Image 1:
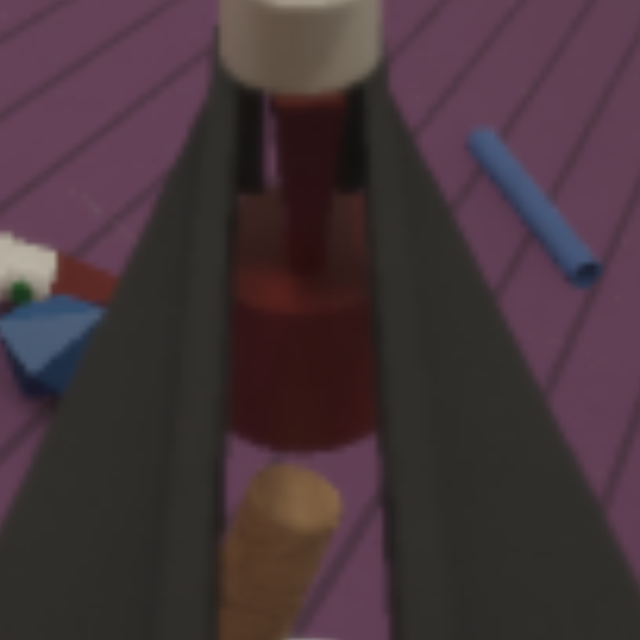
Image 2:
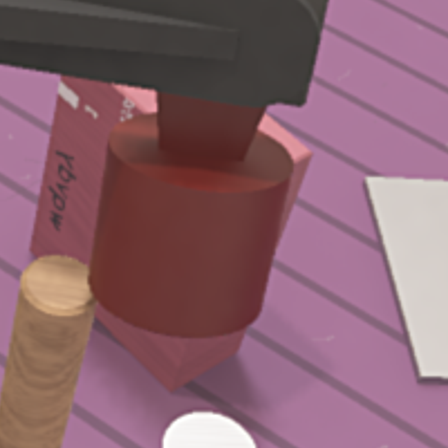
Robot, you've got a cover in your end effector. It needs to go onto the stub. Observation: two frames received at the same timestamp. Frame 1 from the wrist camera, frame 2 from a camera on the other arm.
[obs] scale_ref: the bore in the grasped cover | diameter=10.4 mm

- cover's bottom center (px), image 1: [303, 386]
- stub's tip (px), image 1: [297, 493]
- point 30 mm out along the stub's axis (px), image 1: [398, 246]
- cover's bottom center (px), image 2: [174, 292]
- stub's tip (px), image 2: [61, 281]
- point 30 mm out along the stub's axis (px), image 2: [101, 92]
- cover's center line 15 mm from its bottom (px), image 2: [195, 177]
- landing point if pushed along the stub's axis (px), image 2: [168, 309]
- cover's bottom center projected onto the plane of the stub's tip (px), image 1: [294, 410]

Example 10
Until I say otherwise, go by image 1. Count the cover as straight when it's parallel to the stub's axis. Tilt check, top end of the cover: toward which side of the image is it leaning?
Left

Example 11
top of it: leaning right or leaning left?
left

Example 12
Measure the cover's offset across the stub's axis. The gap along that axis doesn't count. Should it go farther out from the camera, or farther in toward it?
Farther in toward the camera, 13 mm.

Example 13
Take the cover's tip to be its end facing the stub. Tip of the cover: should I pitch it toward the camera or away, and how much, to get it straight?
Toward, 9.4°

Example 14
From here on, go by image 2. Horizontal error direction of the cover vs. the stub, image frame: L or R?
R

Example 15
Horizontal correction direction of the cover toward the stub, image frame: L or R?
L

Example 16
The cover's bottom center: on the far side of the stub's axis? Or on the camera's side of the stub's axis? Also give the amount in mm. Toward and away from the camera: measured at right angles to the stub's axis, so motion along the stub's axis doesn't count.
0 mm
